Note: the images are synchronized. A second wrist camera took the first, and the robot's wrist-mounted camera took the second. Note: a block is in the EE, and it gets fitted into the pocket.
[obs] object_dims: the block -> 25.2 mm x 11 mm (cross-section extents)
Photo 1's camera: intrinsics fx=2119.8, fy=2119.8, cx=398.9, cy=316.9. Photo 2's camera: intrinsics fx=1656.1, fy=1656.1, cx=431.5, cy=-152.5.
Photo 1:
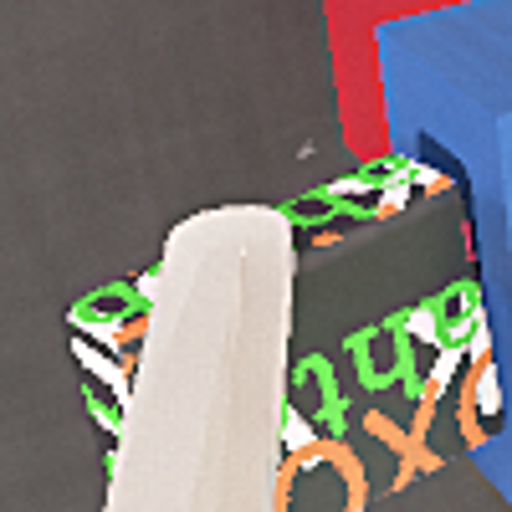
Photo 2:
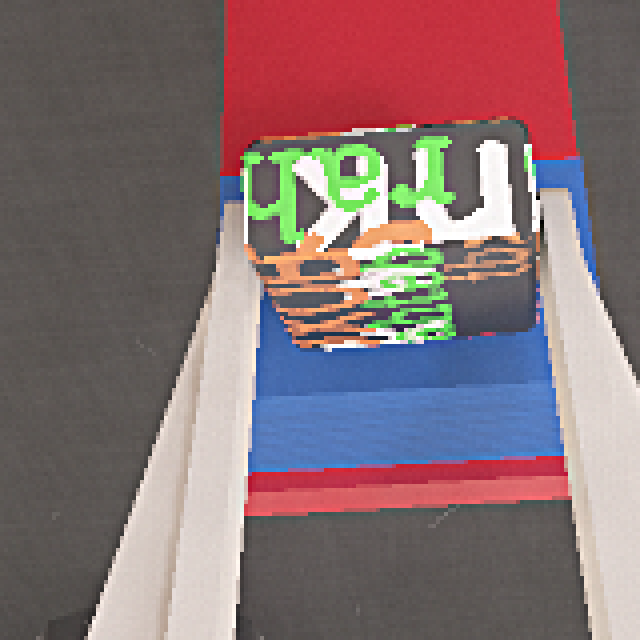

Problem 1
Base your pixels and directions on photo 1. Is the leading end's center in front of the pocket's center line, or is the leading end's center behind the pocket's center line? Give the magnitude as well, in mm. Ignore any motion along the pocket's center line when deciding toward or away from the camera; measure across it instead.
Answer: in front, 2.7 mm
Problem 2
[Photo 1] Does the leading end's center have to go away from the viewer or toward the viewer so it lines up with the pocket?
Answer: away
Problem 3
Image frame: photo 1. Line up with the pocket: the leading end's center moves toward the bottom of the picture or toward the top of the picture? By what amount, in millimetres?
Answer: up, 1.0 mm
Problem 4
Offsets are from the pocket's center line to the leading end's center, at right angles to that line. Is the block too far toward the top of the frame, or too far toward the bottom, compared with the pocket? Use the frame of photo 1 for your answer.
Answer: Too far toward the bottom
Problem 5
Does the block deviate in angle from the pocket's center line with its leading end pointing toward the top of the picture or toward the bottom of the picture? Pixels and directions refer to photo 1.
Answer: up
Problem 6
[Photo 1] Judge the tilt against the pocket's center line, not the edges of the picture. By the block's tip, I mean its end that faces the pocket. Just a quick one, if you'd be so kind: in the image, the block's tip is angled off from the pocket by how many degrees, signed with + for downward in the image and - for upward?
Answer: -9°
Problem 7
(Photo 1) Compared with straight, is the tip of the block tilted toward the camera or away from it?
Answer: The tip is tilted 9° away from the camera.
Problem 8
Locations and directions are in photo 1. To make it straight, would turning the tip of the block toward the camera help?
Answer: Yes
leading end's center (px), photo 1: (449, 293)
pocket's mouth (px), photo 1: (457, 279)
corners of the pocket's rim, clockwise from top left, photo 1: (414, 123), (469, 167), (499, 433), (446, 378)
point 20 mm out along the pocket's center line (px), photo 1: (243, 342)
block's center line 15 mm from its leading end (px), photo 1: (306, 365)
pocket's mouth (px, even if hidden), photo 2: (406, 272)
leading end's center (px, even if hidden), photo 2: (412, 288)
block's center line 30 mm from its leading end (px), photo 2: (390, 197)
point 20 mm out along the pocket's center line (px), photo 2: (404, 171)
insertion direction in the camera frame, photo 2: [0.00, 0.68, 0.74]
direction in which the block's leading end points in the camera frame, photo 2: [0.05, 0.50, 0.87]
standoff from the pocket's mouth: 2.0 mm
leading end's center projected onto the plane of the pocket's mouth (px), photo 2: (412, 297)
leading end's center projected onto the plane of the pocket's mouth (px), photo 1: (470, 286)
